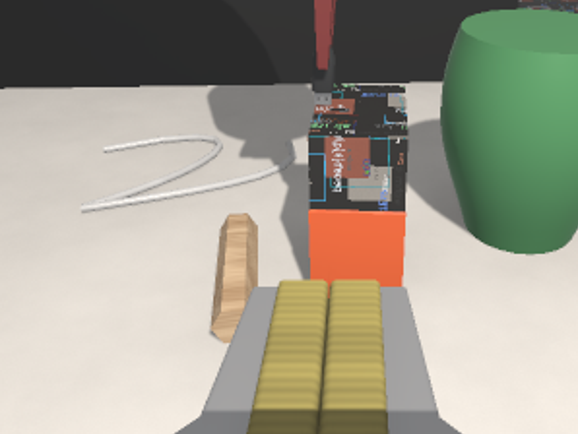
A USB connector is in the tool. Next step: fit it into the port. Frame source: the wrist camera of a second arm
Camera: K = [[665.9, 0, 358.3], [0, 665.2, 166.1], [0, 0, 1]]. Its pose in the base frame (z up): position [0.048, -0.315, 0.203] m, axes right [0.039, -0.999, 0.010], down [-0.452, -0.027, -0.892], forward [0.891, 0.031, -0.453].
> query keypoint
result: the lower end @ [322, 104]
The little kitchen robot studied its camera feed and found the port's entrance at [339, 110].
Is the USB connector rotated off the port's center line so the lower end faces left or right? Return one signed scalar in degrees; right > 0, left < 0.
-2
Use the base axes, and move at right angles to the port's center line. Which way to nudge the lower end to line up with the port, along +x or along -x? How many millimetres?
Unclear from this view: probably between 9 mm -x and 2 mm +x. I'd look again from closer, or from another side.
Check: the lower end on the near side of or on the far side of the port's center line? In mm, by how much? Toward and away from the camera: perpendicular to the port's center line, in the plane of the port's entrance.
Hard to tell from this view: somewhere between 0 mm and 11 mm to the far side. I'd look again from closer, or from another side.
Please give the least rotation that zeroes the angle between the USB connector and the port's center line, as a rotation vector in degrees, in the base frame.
[-2, 2, 0]
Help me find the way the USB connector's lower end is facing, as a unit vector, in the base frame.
[0.04, 0.04, -1.00]
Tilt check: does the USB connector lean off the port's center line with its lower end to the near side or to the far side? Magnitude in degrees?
Unclear from this view: probably between 19° to the near side and 9° to the far side. I'd look again from closer, or from another side.
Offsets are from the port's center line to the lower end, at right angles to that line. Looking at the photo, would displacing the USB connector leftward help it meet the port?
No
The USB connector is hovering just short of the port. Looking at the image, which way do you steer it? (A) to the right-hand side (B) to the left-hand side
A
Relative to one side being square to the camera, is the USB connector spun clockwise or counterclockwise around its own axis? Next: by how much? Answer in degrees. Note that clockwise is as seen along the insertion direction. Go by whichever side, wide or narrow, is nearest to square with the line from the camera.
Hard to tell from this view: somewhere between 23° clockwise and 28° counterclockwise. A closer look or another angle would help.
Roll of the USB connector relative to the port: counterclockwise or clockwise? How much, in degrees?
Can't tell exactly from this view: probably between 38° clockwise and 13° counterclockwise. I'd look again from closer, or from another side.
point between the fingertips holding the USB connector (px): [324, 63]
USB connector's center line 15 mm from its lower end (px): [323, 74]
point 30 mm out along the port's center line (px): [339, 47]
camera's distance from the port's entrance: 31.0 cm
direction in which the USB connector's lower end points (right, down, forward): [-0.05, 0.87, 0.49]
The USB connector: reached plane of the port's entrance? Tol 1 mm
yes
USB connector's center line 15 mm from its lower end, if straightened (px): [322, 74]
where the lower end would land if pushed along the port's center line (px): [322, 105]
